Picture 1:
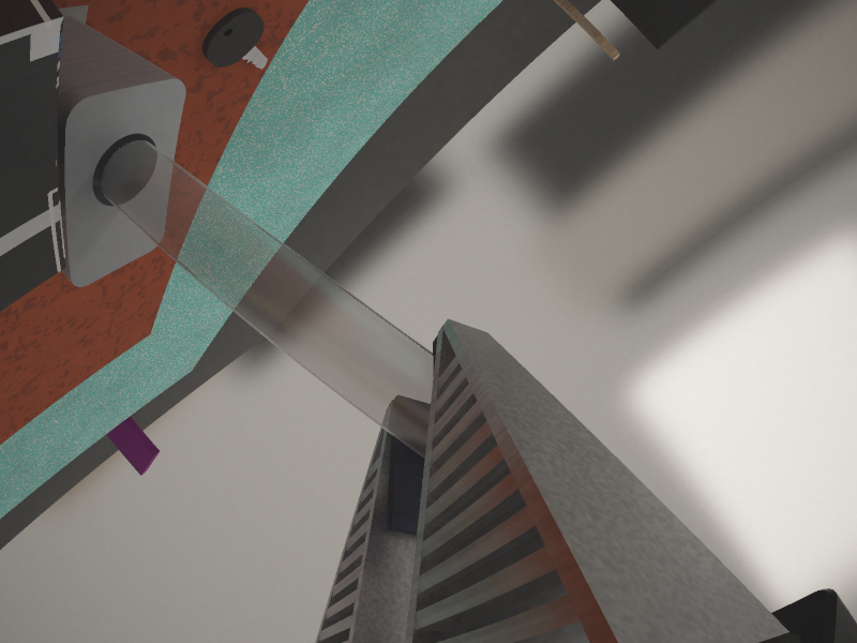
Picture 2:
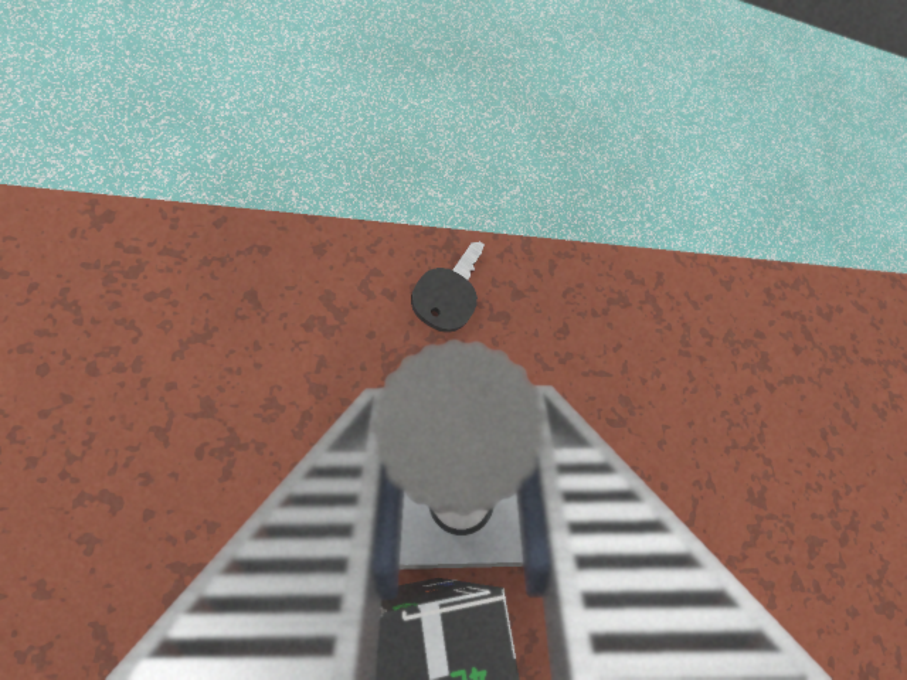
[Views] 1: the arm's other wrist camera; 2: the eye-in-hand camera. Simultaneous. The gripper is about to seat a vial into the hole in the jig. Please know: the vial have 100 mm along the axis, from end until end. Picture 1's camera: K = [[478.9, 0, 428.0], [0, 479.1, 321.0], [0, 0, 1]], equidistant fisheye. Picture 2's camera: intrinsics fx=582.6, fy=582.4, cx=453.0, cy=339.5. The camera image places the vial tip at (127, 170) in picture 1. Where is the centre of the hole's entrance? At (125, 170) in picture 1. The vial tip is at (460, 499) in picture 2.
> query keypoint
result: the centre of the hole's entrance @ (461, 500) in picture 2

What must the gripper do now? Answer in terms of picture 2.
It's lined up and straight, so slide it straight in.
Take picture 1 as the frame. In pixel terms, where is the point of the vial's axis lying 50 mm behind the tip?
(285, 298)
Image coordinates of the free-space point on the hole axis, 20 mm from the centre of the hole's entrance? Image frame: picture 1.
(177, 214)
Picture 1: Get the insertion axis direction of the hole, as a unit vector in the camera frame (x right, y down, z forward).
[-0.81, -0.58, 0.07]
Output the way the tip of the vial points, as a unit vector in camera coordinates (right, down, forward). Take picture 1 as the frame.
[-0.81, -0.58, 0.07]
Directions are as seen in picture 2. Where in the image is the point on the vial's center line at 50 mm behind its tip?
(460, 476)
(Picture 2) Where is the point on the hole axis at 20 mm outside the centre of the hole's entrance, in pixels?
(461, 494)
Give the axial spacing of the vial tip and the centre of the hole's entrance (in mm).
0 mm
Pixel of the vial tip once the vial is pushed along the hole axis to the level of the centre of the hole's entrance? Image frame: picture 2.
(460, 499)
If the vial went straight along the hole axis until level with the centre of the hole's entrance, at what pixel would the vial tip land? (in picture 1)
(127, 169)
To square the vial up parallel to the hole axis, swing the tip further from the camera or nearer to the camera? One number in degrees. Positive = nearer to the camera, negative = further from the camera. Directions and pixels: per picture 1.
0
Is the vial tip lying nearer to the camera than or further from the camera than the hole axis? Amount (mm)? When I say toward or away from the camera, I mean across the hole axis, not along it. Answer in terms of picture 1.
0 mm
